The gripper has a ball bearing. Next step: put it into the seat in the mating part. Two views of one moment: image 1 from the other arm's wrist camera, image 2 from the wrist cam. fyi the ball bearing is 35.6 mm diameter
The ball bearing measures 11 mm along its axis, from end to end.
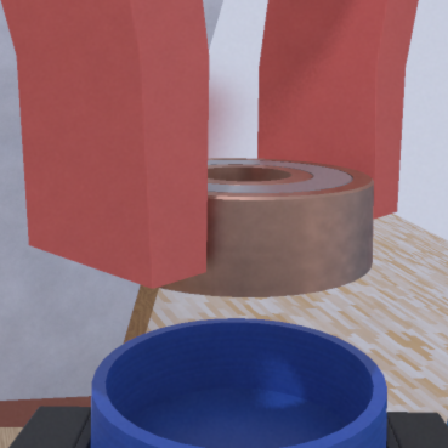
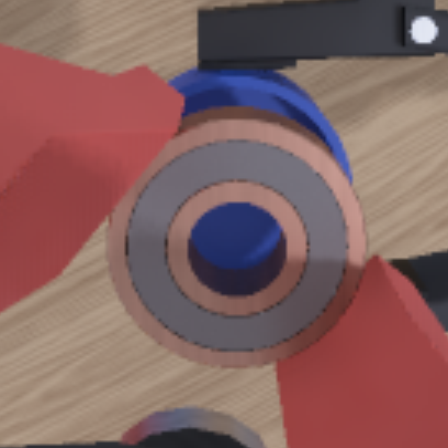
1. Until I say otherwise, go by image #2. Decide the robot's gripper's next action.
It's lined up and straight, so push it straight in.
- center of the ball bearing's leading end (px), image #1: (241, 253)
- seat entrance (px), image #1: (239, 372)
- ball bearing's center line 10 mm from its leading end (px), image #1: (243, 181)
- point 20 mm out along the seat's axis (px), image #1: (242, 229)
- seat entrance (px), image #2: (233, 196)
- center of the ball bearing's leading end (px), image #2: (235, 226)
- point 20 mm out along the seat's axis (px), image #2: (236, 233)
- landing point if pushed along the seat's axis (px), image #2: (233, 196)
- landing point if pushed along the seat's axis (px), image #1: (239, 372)
